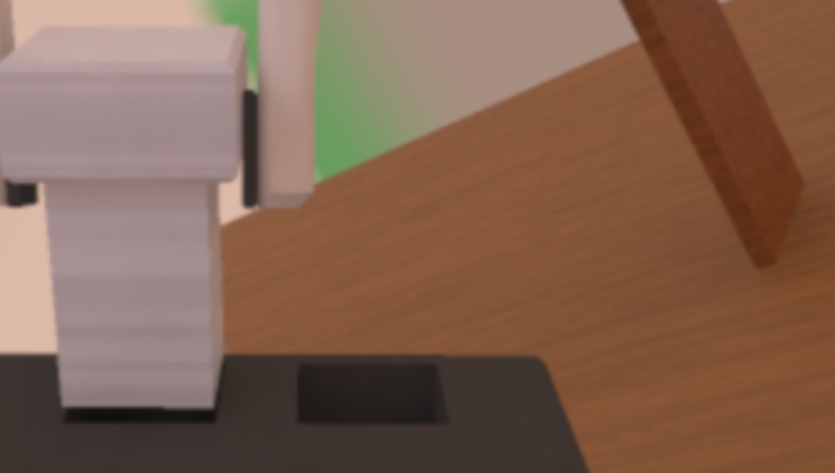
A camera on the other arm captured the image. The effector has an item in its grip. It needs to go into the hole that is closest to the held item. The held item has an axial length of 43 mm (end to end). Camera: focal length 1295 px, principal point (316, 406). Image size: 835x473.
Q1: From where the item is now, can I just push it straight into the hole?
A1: Yes. It's lined up and straight, so push it straight in.

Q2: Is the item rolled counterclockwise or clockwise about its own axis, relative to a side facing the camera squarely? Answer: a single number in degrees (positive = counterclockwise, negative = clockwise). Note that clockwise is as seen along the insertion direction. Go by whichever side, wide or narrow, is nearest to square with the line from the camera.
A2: -8

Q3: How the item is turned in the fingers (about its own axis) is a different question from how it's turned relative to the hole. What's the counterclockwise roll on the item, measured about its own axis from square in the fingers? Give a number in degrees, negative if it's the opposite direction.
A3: 0
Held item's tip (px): (146, 376)
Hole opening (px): (147, 391)
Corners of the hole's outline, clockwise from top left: (86, 362), (225, 363), (215, 423), (61, 422)
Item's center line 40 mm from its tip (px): (130, 71)
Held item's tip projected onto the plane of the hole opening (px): (147, 391)
